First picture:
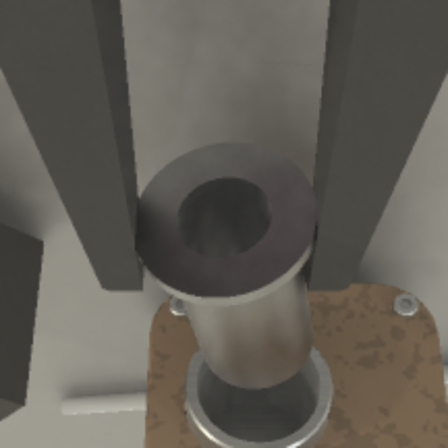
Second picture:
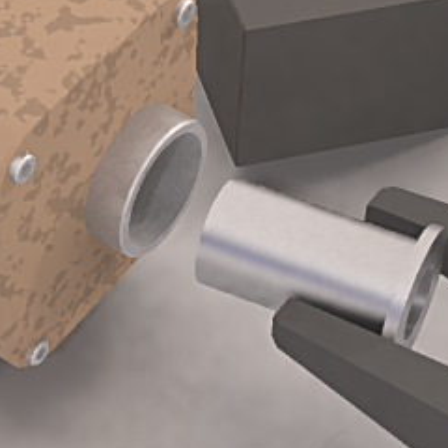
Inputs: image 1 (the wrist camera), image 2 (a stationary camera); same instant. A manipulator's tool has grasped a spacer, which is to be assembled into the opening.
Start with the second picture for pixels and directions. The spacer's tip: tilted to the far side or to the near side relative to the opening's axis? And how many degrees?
Near side, 3.8°
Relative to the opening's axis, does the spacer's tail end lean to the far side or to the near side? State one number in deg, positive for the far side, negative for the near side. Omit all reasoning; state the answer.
3.8
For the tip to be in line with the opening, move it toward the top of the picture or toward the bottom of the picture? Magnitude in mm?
Up, 1.6 mm
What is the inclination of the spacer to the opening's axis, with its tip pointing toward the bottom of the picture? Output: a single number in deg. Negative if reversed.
8.1
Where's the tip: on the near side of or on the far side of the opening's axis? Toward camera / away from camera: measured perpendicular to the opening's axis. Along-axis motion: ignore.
Far side
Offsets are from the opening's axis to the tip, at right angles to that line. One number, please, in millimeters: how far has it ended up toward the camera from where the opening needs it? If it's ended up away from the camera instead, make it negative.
-2.9 mm
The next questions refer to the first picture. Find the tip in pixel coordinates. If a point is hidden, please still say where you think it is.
[256, 336]
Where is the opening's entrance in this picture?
[258, 384]
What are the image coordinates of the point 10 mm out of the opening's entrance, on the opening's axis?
[260, 355]
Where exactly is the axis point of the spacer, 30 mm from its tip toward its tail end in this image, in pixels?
[227, 230]
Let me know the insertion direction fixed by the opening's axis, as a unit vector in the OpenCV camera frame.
[0.00, 0.54, 0.84]
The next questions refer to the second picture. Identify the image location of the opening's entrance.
[165, 190]
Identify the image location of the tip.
[219, 230]
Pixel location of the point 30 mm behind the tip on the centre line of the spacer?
[399, 295]
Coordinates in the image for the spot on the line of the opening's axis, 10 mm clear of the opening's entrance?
[219, 218]
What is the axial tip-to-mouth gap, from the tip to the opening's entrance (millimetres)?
9.8 mm
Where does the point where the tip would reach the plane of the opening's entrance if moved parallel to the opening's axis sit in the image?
[167, 203]
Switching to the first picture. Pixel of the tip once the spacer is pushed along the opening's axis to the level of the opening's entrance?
[255, 366]
